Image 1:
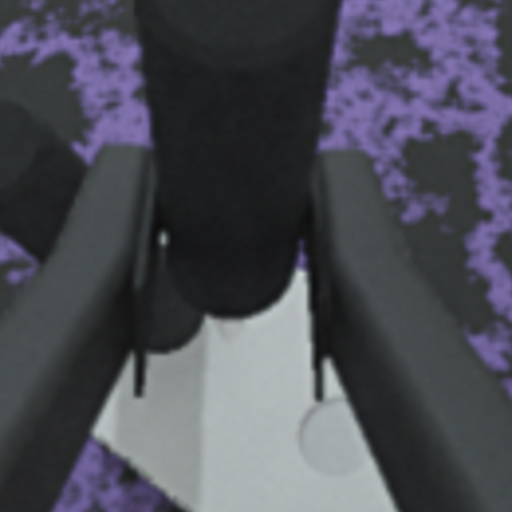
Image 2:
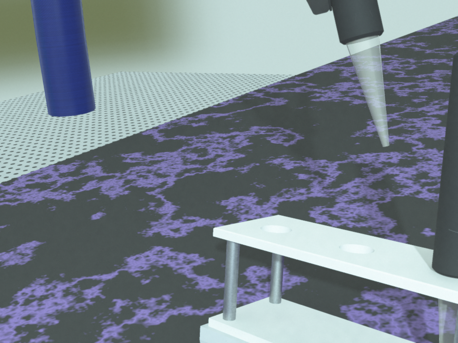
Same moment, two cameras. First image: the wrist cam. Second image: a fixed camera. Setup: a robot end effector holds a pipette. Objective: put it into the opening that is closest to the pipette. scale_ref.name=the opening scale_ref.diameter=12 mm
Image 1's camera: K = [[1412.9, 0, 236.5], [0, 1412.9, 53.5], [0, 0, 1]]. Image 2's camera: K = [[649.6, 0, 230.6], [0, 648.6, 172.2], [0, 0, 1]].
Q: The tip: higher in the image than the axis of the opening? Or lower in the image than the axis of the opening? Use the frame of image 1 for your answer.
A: Higher
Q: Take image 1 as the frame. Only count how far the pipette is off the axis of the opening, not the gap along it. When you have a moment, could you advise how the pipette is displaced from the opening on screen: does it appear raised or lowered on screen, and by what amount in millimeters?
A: Raised, 5.1 mm
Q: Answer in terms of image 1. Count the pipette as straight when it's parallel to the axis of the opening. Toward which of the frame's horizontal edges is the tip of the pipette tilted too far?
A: Toward the top edge
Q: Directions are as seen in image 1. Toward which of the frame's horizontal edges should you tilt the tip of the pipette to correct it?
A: Toward the bottom edge
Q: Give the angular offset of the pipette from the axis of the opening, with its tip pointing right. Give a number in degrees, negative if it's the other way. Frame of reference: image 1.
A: -16.7
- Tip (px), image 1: (230,336)
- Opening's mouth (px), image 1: (335,436)
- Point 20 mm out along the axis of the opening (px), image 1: (304,402)
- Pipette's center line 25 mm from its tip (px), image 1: (231,284)
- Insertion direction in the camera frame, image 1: [0.28, 0.46, 0.84]
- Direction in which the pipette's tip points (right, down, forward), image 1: [-0.01, 0.42, 0.91]
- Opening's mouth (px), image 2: (356,248)
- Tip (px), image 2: (386,146)
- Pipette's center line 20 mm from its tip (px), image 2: (372,86)
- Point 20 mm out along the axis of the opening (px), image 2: (361,191)
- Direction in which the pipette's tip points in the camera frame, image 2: [0.23, 0.97, 0.06]
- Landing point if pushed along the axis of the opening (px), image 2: (376,253)
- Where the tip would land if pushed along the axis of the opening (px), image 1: (297,405)
